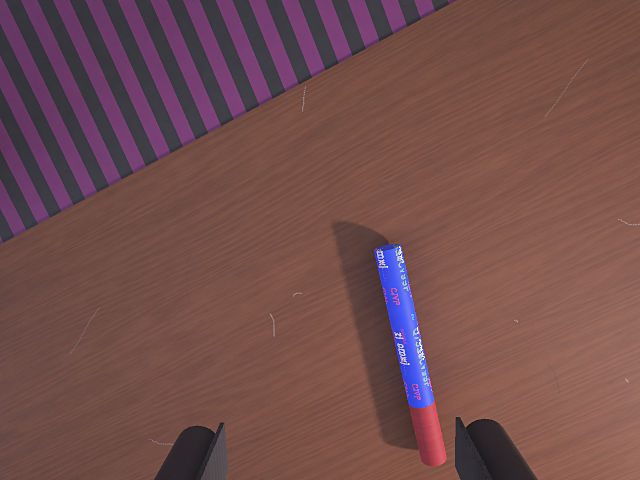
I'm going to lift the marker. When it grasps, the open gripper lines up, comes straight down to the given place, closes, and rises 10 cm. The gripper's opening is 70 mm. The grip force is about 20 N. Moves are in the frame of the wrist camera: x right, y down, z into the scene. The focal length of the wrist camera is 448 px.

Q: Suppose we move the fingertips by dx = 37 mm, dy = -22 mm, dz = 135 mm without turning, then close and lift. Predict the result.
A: It's held firmly, and lifts cleanly.

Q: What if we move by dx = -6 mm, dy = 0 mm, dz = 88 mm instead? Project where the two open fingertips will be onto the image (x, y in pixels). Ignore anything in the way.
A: (251, 366) and (390, 362)

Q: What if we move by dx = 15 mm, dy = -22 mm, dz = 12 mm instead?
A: (279, 365) and (489, 359)
